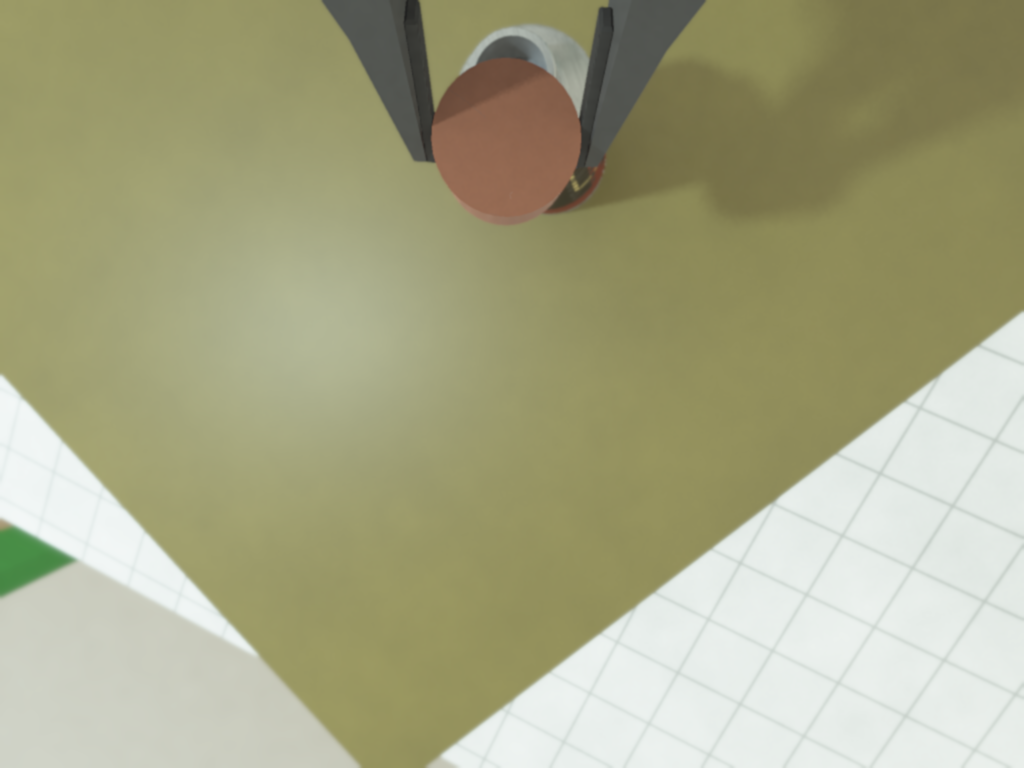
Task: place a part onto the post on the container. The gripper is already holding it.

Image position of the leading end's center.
[505, 161]
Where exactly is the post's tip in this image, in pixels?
[510, 76]
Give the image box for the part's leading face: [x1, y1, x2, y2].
[443, 94, 567, 225]
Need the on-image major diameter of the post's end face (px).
95 px
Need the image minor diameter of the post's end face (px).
85 px
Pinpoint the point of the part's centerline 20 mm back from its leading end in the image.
[506, 140]
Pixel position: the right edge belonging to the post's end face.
[553, 72]
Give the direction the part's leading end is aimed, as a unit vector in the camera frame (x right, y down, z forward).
[-0.01, -0.19, 0.98]
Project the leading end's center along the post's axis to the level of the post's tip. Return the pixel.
[510, 166]
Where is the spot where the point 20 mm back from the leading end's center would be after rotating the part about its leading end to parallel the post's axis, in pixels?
[484, 136]
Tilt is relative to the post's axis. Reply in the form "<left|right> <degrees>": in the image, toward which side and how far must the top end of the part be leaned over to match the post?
left 11
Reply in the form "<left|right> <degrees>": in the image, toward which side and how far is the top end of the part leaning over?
right 11
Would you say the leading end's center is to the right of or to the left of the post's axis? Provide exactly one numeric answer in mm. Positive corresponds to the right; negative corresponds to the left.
0.0
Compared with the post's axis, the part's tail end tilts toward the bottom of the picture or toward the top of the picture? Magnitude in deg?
Down, 2°
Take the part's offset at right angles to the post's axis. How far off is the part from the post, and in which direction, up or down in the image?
18.9 mm down
